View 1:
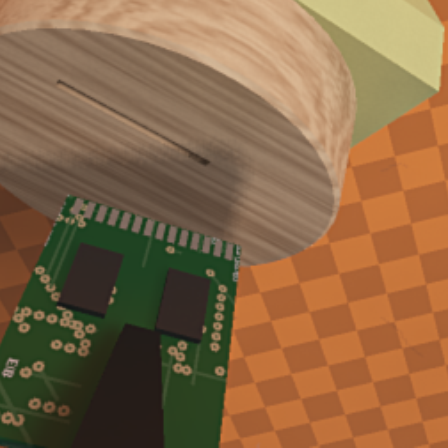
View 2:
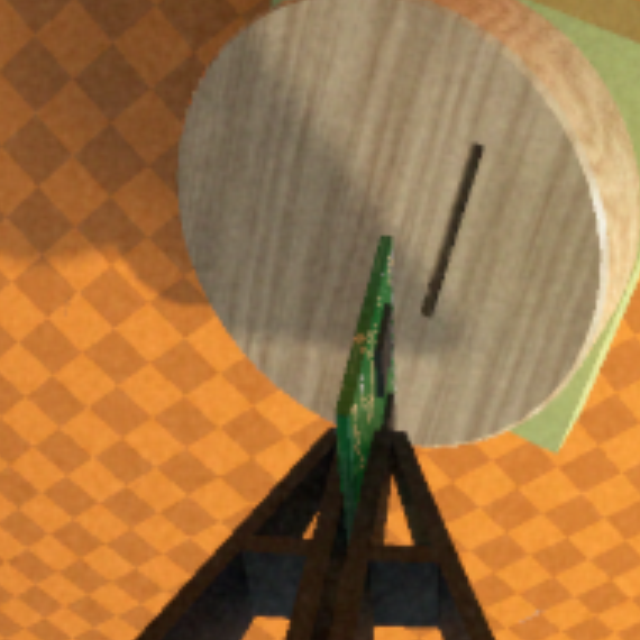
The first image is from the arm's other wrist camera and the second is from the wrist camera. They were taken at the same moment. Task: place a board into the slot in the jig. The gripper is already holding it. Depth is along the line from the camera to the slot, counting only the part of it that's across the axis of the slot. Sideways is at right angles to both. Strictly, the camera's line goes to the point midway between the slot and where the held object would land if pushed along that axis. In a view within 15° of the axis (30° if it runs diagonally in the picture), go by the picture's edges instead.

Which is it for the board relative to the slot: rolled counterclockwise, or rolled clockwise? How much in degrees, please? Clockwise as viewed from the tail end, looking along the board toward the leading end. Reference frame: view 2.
counterclockwise, 14°

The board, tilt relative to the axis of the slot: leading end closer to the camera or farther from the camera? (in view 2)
farther

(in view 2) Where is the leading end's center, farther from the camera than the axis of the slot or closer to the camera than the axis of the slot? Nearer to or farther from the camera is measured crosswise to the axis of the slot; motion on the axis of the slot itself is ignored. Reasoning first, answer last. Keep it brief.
View 2: leading end at (388, 329), slot at (450, 234)
View 1: leading end at (155, 223), slot at (135, 124)
Let g be the gap along the axis, d the offset away from view 2's camera, and s the offset downward in view 2
s ≈ 4.4 mm
In view 2 it looks 15.5 mm out along the axis: 0.53 g + 0.85 d - 0.03 s = 15.5
In view 1 it looks 13.7 mm out along the axis: 0.85 g + 0.32 d - 0.42 s = 13.7
Solving: g = 14.9 mm, d = 9.1 mm
Final answer: farther

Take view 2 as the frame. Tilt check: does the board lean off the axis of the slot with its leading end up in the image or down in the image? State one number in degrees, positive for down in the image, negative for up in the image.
-18

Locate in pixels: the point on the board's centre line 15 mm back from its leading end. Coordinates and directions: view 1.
(136, 294)

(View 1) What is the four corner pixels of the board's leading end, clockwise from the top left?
(68, 193), (241, 245), (238, 251), (66, 200)

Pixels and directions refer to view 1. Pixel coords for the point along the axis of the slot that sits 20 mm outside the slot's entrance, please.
(88, 224)

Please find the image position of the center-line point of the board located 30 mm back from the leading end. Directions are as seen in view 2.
(361, 467)

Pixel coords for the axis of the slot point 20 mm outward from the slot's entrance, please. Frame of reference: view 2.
(389, 286)

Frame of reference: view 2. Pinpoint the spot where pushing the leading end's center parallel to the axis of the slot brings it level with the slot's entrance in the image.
(431, 289)

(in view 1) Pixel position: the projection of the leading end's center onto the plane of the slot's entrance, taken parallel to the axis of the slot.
(183, 151)

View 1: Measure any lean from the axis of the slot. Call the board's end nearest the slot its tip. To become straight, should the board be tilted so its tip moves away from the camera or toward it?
It should be tilted so its tip moves toward the camera.

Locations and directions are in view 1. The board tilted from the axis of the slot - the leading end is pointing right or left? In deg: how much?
left, 4°

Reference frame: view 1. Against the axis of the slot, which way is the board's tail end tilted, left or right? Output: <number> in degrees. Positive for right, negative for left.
4
